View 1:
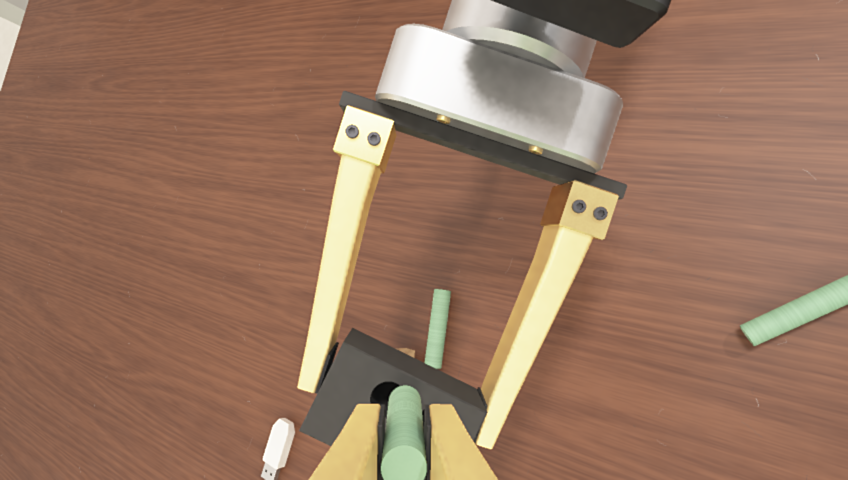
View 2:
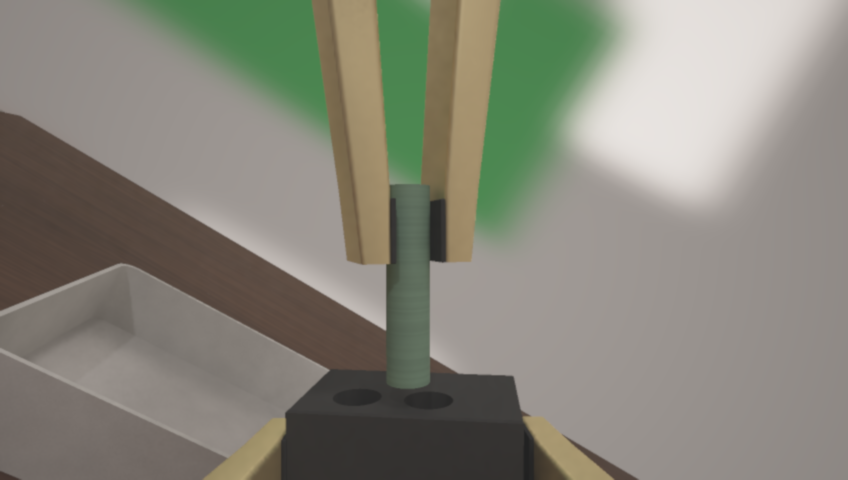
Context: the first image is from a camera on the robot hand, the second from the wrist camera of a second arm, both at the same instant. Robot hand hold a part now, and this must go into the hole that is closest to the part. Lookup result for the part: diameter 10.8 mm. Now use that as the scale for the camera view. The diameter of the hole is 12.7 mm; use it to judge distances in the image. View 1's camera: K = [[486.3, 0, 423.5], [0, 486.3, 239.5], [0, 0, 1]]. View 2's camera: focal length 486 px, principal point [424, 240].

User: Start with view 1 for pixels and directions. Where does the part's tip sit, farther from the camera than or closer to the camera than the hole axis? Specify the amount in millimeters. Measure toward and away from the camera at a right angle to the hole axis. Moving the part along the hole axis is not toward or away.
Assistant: closer, 1.5 mm
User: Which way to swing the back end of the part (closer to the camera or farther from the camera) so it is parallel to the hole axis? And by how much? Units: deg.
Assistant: 0 deg
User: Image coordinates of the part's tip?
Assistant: [404, 401]
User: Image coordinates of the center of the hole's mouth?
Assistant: [388, 399]
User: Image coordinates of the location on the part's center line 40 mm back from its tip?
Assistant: [404, 452]
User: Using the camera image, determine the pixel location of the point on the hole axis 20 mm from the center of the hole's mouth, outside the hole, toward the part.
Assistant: [385, 420]
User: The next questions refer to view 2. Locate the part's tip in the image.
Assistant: [408, 381]
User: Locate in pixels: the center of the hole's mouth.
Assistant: [428, 399]
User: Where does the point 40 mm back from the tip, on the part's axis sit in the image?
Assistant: [407, 220]
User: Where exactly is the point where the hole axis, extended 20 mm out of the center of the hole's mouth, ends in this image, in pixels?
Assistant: [428, 322]
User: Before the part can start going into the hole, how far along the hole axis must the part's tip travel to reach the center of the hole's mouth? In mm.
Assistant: 5.8 mm
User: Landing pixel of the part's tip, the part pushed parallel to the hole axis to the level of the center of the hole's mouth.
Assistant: [408, 404]
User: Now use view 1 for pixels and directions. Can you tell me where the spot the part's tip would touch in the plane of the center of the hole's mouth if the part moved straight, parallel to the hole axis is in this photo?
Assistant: [405, 396]
